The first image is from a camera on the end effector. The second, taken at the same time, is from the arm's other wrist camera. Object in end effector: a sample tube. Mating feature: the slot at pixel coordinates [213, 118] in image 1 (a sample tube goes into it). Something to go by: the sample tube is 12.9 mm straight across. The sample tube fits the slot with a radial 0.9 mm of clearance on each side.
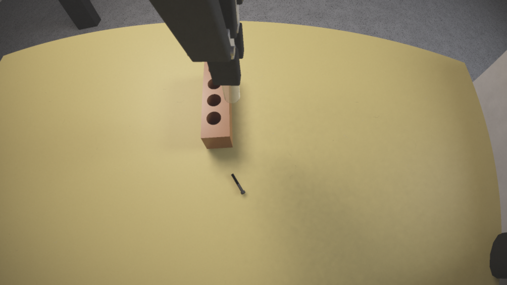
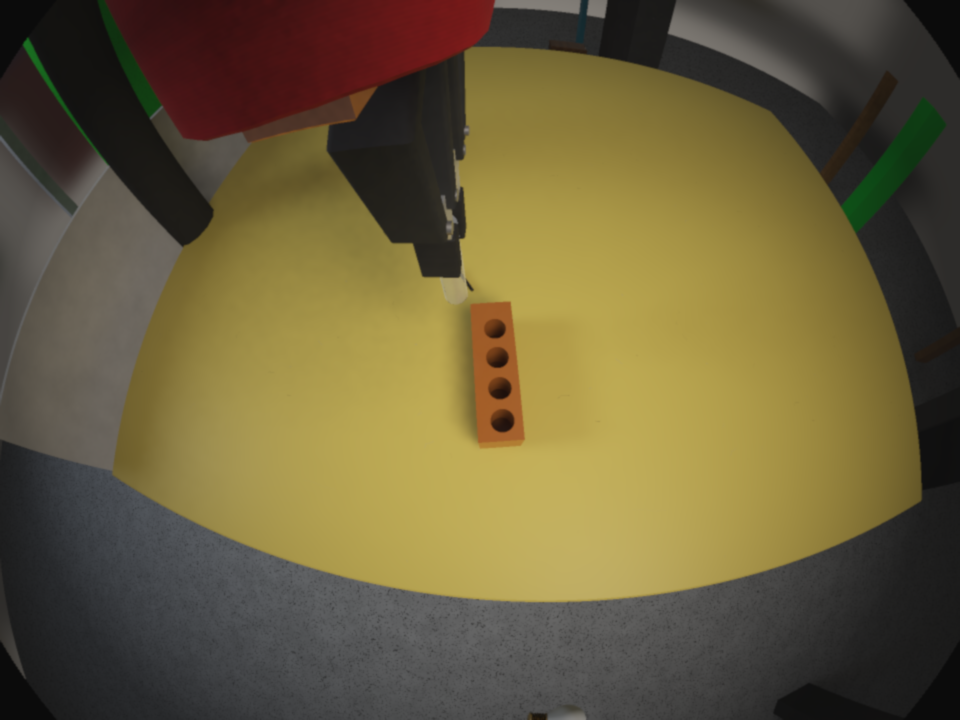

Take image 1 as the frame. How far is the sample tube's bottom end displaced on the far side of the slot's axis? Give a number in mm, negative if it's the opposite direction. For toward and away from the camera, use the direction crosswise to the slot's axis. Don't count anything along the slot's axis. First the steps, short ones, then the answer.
Image 1: lower end at x=232, y=97, slot at x=213, y=118
Image 2: lower end at x=456, y=295, slot at x=494, y=328
Let g be the gap along the axis, d the offset away from image 1's camera, and s the offset to the right in image 1
s ≈ 20.5 mm
In image 1 it looks 11.1 mm out along the axis: 0.47 g + 0.88 d - 0.08 s = 11.1
In image 2 it looks 18.4 mm out along the axis: 0.44 g - 0.85 d - 0.27 s = 18.4
Solving: g = 40.5 mm, d = -7.2 mm
=> -7.2
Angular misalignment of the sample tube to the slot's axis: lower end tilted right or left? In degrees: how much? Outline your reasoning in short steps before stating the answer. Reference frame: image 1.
Lower end at x=232, y=97
10 mm back along its center line: x=231, y=90
If it were straight, that would be at x=231, y=90
The difference has a component of 0.1 px right
At about 1.29 px/mm, that's 0.1 / 1.29 = 0.1 mm
Its back end leans asin(0.1 / 10) = 1° that way, so its lower end points left
=> Left, 1°
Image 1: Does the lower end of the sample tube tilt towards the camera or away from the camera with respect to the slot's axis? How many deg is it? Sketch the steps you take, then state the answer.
If it were straight, the sample tube would be seen about 32° from end-on
It's seen about 32° from end-on
Its back end leans 32 - 32 = 0°
=> 0°
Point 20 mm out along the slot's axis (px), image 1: x=210, y=108
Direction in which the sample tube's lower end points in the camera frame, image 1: [0.00, 0.35, 0.94]
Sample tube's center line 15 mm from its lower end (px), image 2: x=453, y=280
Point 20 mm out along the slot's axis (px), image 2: x=495, y=314
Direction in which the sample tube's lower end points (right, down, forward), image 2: [0.05, 0.36, 0.93]
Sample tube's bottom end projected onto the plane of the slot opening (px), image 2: x=462, y=327
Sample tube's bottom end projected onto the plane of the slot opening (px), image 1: x=235, y=119
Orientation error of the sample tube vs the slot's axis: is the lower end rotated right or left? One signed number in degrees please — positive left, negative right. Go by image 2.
-1
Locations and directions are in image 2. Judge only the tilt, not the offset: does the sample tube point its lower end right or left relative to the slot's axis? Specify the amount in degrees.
Right, 1°
